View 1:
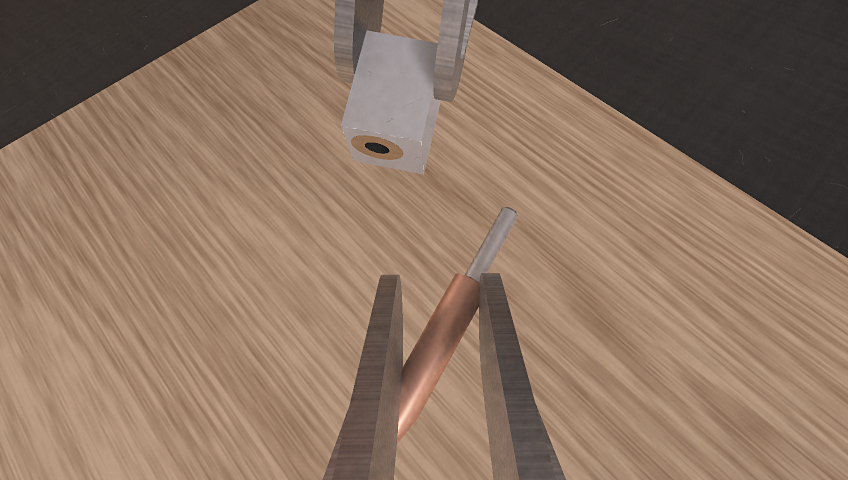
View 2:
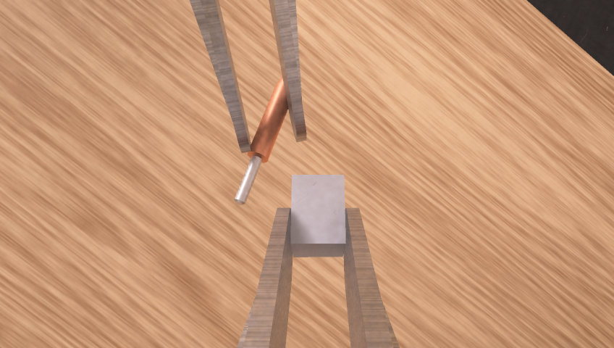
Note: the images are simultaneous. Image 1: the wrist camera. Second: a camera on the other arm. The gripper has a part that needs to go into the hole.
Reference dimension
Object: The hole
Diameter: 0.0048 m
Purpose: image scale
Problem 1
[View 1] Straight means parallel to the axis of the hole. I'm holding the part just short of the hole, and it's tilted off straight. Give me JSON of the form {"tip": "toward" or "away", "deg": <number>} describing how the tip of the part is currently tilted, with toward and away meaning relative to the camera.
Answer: {"tip": "toward", "deg": 2.0}
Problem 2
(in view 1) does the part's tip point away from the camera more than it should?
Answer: no
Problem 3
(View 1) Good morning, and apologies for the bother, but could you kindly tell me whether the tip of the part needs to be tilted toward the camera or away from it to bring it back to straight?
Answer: Away
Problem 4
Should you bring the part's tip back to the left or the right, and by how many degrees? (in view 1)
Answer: The left, 17.3°
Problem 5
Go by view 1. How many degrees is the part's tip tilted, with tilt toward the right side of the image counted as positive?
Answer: 17.3°
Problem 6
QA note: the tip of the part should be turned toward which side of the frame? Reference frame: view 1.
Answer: Left
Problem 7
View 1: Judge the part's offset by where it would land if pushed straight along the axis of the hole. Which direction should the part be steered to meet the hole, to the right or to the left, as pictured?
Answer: It should be steered to the left.
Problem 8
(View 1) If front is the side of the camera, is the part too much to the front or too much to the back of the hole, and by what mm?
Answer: Too much to the back, 16.8 mm.
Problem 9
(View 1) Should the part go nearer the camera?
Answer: Yes
